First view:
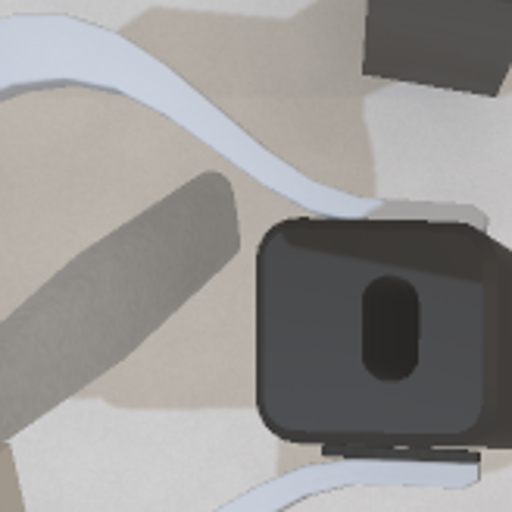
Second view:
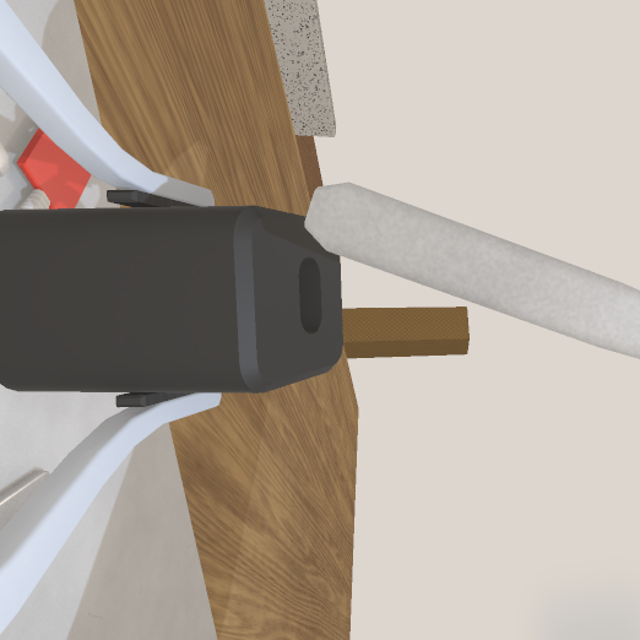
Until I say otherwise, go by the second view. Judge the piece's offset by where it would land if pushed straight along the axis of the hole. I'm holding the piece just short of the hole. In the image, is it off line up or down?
up
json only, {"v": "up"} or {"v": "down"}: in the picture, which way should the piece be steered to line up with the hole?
{"v": "down"}
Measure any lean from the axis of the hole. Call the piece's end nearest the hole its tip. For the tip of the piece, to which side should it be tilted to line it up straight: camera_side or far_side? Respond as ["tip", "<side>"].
["tip", "far_side"]
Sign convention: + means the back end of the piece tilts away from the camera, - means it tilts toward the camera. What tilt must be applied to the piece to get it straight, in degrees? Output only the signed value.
-7.7
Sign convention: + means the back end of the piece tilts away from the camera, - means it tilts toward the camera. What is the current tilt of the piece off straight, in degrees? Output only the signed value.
+7.7
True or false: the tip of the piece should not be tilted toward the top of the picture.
True
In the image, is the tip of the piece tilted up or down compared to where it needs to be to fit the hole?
up
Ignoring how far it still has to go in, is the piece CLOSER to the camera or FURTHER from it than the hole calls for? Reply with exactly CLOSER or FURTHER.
CLOSER
